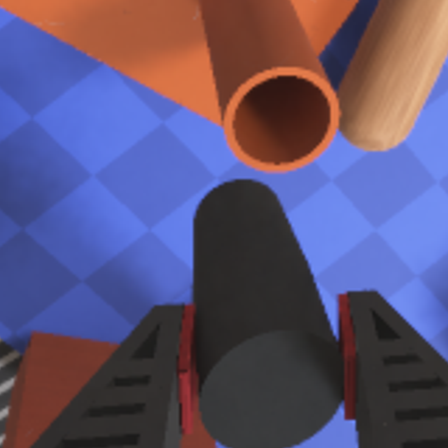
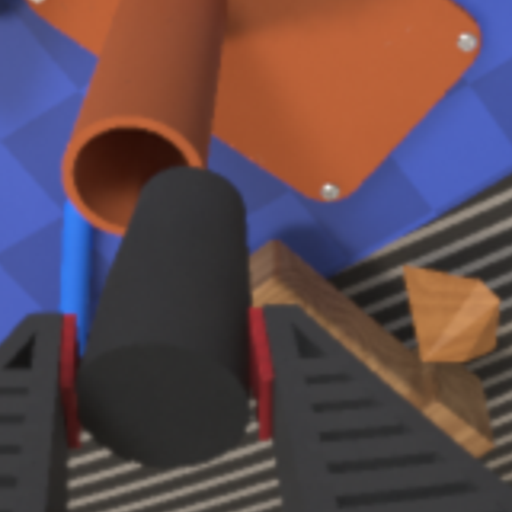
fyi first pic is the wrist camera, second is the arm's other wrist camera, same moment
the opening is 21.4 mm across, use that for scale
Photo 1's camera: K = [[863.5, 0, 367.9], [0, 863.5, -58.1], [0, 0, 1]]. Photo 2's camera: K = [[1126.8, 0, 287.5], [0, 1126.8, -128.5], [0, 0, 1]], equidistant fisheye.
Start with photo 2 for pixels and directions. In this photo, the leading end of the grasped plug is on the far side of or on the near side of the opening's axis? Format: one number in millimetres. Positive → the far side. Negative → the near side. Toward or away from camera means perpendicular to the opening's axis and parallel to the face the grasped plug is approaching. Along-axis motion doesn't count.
-9.9
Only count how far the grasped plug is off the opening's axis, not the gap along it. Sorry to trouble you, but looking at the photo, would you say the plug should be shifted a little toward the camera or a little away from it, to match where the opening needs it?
away
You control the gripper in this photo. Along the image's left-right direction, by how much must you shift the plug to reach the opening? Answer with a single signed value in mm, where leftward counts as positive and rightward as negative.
+10.4 mm
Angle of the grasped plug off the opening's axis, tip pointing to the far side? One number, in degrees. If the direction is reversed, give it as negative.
0
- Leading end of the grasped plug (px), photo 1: [238, 217]
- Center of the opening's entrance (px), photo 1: [282, 120]
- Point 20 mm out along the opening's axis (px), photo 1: [298, 169]
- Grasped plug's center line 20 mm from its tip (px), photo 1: [252, 285]
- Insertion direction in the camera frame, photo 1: [-0.25, -0.29, 0.92]
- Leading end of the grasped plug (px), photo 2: [191, 212]
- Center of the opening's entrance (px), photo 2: [132, 179]
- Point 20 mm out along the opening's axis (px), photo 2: [117, 244]
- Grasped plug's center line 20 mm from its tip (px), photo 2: [179, 291]
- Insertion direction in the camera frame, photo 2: [0.00, -0.28, 0.96]
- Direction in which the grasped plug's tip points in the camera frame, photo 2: [0.01, -0.28, 0.96]
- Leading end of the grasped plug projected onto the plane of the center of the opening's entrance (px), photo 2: [201, 143]
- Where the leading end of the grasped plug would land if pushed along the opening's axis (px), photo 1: [227, 159]
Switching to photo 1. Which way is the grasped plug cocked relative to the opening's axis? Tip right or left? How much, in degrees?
1° left
